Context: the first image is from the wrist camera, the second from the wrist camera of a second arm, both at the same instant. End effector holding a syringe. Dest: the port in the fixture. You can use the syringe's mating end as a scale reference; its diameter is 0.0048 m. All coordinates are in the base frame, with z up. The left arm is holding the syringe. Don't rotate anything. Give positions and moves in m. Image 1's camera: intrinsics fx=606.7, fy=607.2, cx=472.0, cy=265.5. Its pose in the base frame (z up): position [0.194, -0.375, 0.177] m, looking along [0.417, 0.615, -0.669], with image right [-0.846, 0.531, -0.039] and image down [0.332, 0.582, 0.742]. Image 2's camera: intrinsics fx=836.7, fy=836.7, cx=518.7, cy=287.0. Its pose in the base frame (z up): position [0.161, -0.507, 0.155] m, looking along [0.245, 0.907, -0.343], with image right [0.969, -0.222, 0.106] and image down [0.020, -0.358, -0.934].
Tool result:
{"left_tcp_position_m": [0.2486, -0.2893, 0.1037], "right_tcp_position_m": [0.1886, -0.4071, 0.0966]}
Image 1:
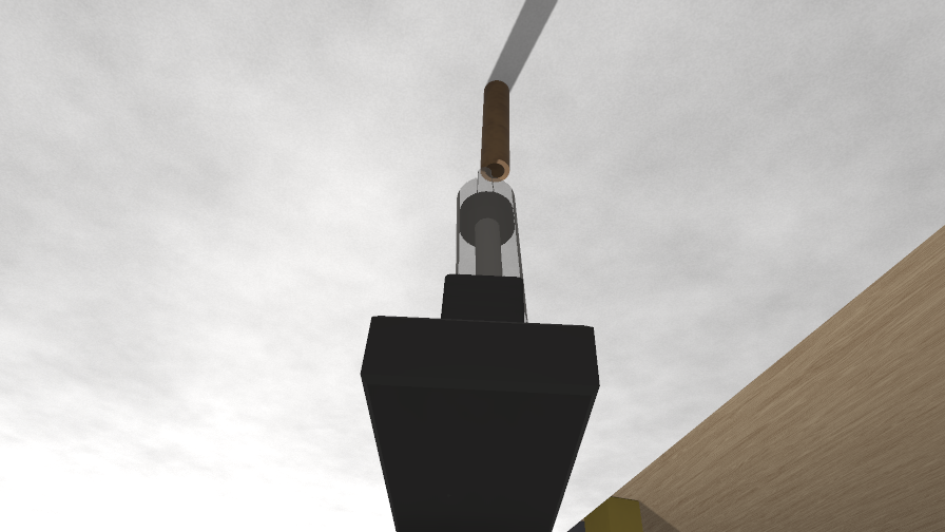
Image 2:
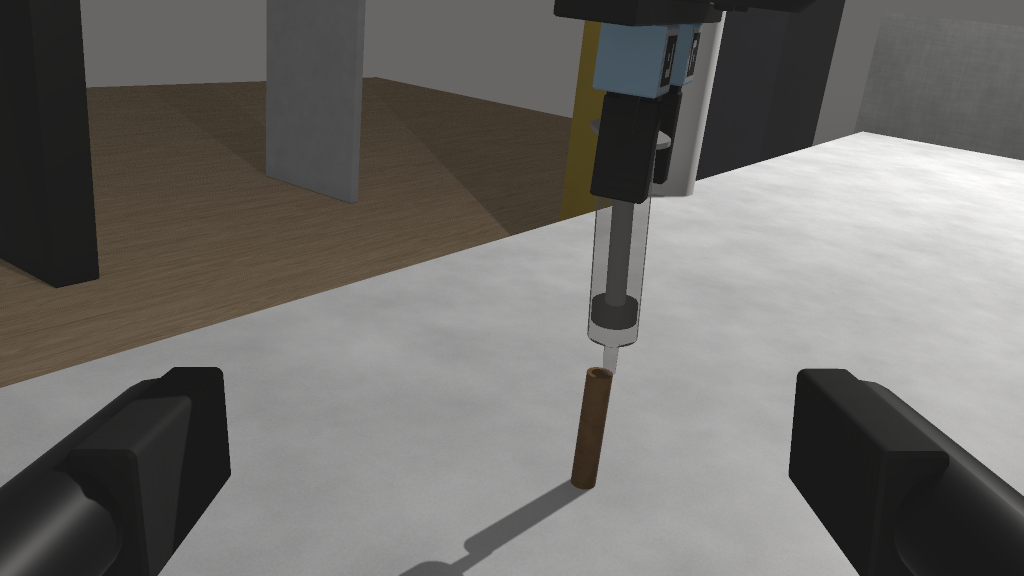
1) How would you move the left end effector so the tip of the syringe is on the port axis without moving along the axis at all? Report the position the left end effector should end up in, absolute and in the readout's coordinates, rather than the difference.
[0.2461, -0.2878, 0.1037]
